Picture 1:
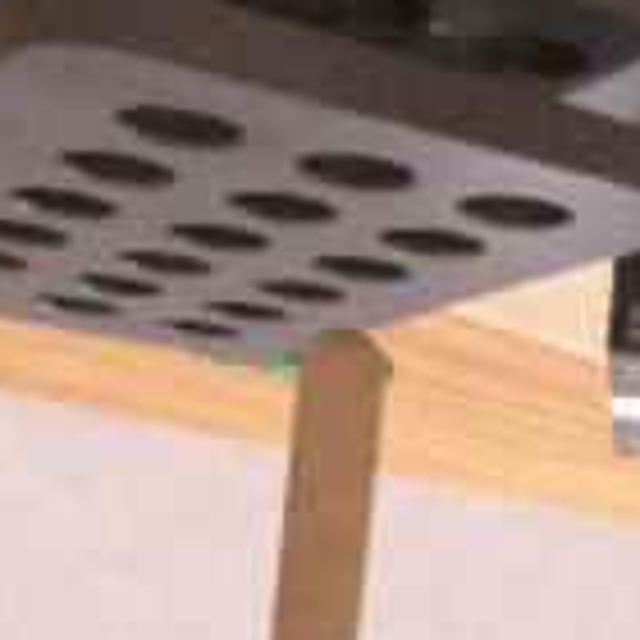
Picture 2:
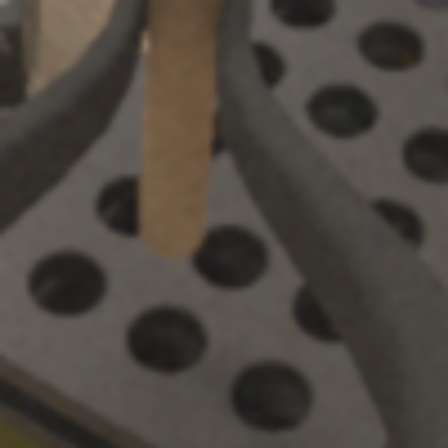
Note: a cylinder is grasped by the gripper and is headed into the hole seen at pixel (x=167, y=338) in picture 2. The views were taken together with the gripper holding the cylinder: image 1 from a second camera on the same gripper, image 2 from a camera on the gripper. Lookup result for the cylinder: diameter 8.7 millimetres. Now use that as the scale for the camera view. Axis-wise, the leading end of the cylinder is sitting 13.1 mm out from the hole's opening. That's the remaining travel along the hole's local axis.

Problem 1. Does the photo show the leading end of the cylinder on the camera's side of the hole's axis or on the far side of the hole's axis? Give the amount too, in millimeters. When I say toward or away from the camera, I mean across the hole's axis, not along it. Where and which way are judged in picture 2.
far side, 7 mm

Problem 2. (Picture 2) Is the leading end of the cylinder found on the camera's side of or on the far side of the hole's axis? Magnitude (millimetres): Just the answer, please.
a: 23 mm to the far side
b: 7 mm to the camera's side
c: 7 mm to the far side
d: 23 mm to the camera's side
c

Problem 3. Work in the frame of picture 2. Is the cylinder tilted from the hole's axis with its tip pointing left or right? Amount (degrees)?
left, 1°

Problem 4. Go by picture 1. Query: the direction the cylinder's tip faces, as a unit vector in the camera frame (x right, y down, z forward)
[0.11, -0.99, -0.06]

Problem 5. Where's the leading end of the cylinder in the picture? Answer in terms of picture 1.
(347, 328)

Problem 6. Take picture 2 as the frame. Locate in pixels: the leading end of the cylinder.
(171, 247)

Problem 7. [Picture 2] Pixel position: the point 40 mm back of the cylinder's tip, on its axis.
(183, 40)

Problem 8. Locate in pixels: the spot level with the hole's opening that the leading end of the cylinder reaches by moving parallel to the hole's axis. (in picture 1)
(359, 193)

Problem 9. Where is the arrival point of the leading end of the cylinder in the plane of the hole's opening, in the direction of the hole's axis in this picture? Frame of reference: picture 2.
(171, 299)

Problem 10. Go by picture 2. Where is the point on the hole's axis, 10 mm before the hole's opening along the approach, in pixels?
(167, 300)

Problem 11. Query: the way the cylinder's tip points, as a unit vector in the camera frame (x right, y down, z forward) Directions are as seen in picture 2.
[-0.12, 0.75, 0.65]

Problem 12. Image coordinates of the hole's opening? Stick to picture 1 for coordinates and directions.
(356, 173)

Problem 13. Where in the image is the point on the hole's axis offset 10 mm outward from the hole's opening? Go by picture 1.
(346, 280)

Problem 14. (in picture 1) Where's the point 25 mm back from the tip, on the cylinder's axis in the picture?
(320, 584)

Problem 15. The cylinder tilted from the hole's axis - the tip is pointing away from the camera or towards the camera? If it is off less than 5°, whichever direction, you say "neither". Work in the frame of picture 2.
neither

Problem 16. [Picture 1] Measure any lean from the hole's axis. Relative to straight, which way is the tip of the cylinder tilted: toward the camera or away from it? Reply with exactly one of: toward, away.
toward

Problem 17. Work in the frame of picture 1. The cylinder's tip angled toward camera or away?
toward
